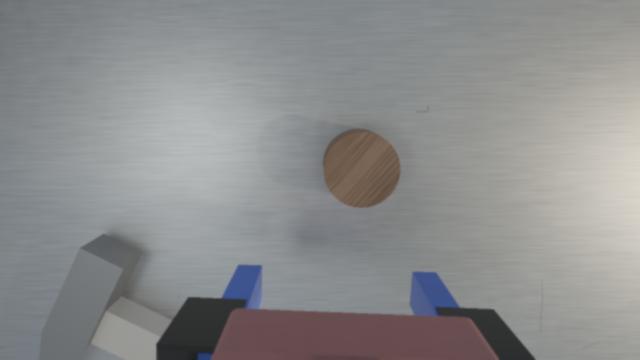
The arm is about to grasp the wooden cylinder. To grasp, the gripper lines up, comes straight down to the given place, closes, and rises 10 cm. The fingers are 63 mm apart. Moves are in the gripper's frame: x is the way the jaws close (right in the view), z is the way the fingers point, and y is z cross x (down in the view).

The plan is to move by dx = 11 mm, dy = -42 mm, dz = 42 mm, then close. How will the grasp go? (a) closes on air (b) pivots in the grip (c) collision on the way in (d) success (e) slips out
d

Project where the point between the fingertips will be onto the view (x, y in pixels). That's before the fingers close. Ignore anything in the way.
(358, 172)

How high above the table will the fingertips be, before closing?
11 mm

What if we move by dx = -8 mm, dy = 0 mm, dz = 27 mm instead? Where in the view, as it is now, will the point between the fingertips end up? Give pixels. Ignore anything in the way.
(318, 260)

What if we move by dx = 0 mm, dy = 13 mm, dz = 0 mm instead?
(335, 311)

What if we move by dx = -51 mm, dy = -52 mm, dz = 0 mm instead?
(215, 158)

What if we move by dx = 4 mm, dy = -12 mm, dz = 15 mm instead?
(346, 245)

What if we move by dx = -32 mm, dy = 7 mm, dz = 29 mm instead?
(269, 270)

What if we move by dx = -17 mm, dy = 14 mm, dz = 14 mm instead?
(296, 299)

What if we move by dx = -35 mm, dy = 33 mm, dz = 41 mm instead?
(264, 307)

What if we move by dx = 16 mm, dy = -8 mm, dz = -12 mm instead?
(379, 280)
